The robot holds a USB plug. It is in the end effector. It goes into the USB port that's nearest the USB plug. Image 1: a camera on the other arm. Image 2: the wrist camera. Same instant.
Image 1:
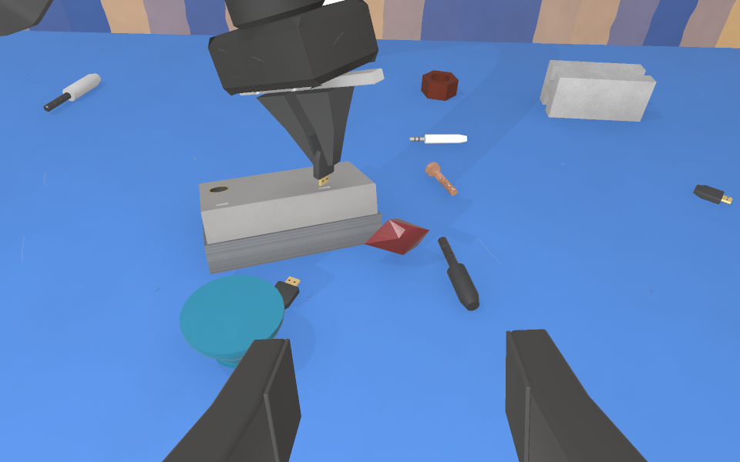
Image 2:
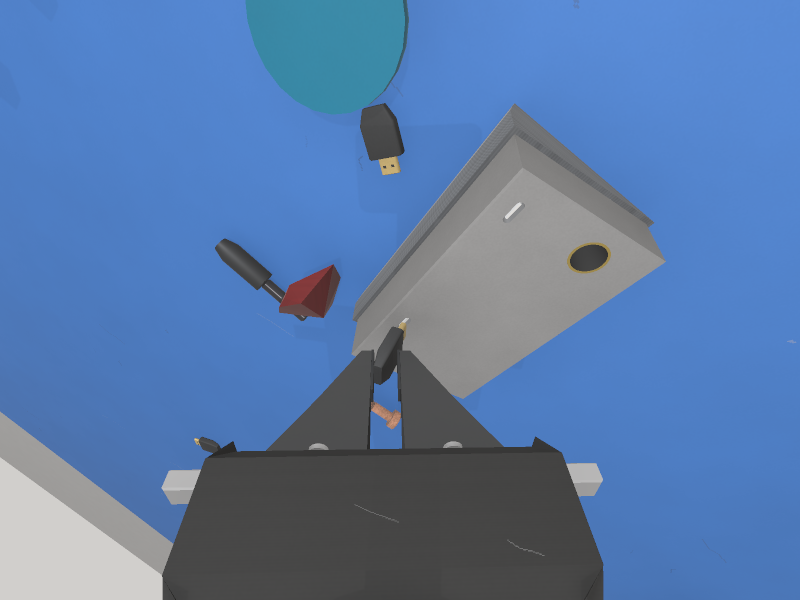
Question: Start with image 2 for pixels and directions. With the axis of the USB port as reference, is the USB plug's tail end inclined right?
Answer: no
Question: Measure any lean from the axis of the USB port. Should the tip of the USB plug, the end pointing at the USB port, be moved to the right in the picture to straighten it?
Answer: No
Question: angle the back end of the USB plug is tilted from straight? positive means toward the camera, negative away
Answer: +8°
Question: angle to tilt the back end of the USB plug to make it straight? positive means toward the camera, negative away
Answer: -8°
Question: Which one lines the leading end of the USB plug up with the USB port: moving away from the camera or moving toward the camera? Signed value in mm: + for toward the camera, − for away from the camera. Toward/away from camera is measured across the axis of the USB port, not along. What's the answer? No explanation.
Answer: 0.0
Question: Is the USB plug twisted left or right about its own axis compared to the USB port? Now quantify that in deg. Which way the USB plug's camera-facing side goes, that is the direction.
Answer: 30° left
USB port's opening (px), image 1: [324, 187]
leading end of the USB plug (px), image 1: [323, 183]
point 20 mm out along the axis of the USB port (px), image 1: [321, 157]
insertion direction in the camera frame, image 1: [0.07, 0.92, 0.39]
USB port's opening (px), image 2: [403, 323]
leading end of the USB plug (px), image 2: [403, 329]
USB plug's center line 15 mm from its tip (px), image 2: [389, 354]
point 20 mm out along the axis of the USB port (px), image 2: [400, 364]
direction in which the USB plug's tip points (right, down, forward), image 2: [0.36, -0.57, 0.74]
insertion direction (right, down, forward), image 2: [0.07, -0.73, 0.68]
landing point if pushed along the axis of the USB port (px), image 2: [403, 323]
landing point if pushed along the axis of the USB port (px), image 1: [324, 187]
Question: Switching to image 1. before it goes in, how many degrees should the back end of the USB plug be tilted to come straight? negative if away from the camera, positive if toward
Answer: -18°
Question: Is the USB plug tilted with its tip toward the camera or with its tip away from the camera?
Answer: It's tilted 18° with its tip away from the camera.
